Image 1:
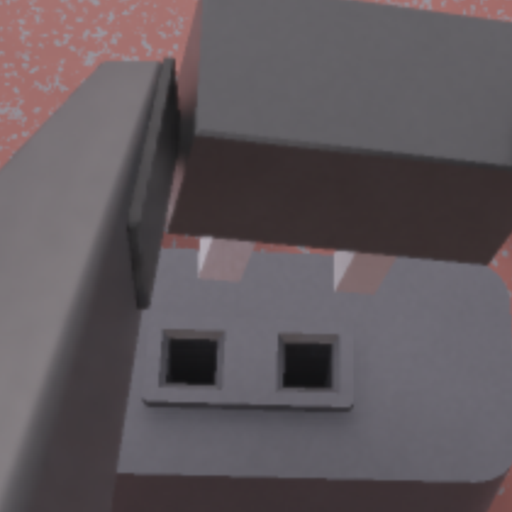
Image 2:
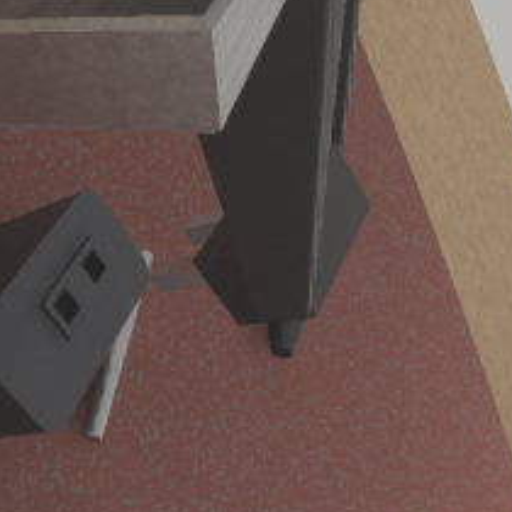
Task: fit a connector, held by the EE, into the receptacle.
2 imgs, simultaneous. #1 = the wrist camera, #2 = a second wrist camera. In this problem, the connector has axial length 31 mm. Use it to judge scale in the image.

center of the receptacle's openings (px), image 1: [250, 360]
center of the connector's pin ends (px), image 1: [287, 267]
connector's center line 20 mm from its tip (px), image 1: [341, 152]
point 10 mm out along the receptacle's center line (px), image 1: [253, 319]
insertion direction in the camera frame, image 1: [-0.10, 0.54, 0.84]
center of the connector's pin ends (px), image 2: [176, 253]
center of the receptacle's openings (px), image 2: [83, 285]
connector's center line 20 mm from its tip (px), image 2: [268, 235]
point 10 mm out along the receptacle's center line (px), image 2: [121, 274]
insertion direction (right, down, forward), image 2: [-0.83, 0.26, 0.49]
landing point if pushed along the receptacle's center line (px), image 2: [70, 285]
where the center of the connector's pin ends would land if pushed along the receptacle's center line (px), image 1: [275, 383]
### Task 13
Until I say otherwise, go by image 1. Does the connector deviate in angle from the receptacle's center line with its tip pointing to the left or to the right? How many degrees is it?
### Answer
9° left
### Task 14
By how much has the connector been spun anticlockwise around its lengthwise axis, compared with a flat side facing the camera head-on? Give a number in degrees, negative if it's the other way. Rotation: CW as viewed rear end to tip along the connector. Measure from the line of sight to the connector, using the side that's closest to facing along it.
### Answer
22
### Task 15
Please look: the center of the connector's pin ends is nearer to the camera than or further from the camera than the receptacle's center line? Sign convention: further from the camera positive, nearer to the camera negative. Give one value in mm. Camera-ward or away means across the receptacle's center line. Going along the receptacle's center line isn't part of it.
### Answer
-2
